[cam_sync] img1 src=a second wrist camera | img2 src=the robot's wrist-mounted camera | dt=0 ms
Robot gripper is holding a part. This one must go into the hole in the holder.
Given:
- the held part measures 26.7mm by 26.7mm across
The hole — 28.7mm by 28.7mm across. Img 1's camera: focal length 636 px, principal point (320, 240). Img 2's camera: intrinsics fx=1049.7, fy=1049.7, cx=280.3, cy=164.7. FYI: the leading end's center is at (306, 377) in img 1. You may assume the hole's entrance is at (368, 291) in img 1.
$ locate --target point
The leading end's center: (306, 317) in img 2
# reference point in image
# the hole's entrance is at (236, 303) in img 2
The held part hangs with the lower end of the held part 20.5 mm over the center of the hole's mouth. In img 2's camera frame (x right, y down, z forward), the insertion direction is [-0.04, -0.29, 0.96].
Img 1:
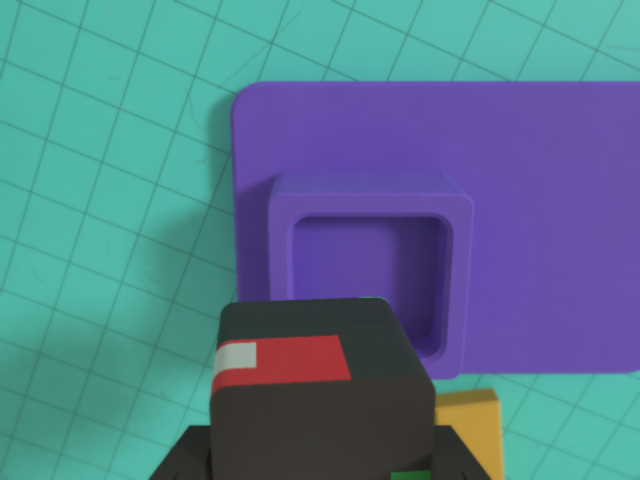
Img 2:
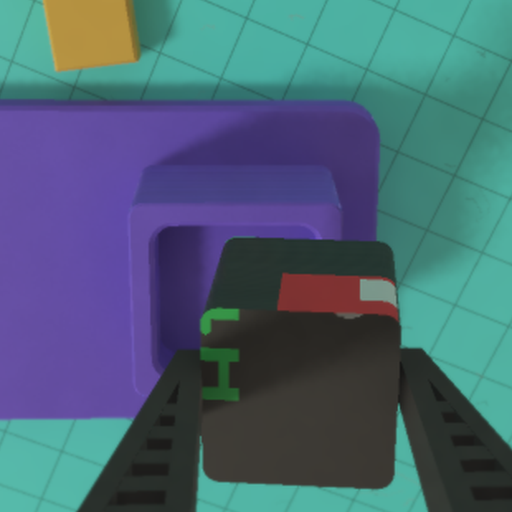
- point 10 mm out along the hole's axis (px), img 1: (372, 312)
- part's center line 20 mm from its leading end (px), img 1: (319, 450)
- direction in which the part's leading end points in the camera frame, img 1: [-0.10, -0.27, 0.96]
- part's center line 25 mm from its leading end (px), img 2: (299, 397)
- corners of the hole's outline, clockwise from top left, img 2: (153, 227), (317, 227), (314, 374), (157, 376)
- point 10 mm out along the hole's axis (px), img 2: (236, 327)
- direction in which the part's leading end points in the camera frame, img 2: [0.06, -0.30, 0.95]
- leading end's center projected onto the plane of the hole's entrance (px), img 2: (299, 268)
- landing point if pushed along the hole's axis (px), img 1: (309, 324)
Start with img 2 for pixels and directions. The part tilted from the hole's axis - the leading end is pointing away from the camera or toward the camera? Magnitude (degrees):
0 degrees
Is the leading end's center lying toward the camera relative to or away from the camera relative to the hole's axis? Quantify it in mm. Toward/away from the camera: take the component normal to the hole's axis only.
toward, 5.9 mm
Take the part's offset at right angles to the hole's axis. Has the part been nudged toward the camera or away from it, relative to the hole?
Toward it
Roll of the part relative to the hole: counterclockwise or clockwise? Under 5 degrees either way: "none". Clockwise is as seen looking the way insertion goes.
none
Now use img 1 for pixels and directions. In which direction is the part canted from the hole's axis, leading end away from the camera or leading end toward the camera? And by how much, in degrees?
0 degrees
